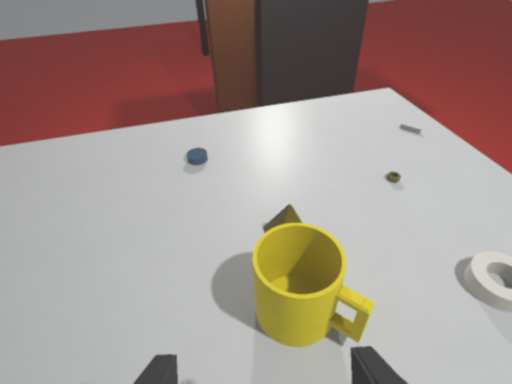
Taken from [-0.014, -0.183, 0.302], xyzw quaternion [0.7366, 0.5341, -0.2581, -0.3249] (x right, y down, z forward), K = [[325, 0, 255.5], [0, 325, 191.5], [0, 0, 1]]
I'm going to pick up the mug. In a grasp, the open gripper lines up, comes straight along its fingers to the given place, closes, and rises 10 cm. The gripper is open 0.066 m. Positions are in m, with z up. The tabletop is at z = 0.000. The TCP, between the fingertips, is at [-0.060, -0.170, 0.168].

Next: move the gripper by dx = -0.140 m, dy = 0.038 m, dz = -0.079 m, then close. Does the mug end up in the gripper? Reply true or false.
false

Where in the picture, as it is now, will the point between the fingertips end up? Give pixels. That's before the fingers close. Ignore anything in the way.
[257, 231]

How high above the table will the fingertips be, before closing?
0.089 m

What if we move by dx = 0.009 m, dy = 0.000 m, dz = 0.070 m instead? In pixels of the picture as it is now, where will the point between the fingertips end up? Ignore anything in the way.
[271, 292]

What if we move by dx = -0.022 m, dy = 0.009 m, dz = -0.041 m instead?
[269, 355]
